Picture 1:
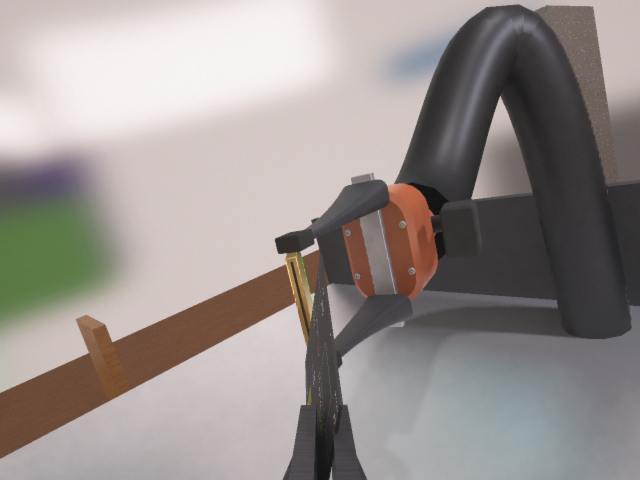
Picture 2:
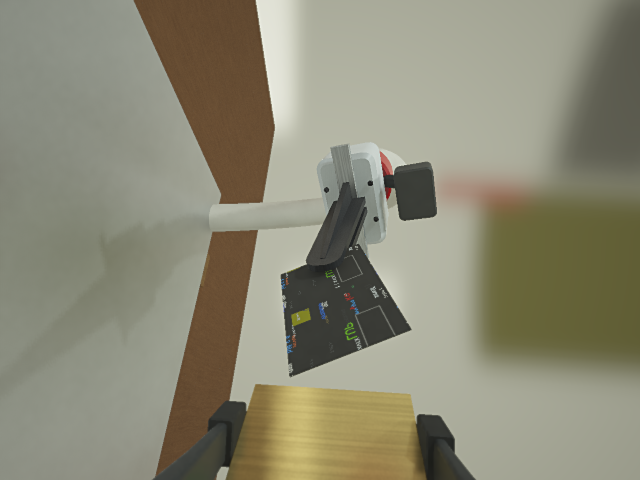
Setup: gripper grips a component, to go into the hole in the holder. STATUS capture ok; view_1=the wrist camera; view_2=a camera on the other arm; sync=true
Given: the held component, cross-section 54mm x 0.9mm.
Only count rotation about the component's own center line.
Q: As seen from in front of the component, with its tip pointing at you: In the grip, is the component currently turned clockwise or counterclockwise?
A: Counterclockwise
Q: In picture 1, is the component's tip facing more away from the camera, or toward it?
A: Away
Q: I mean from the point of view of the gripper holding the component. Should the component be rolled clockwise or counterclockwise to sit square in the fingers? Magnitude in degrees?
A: Counterclockwise, 7.9°
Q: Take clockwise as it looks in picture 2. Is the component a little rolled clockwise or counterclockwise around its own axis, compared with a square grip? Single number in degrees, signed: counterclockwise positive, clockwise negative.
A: +7.9
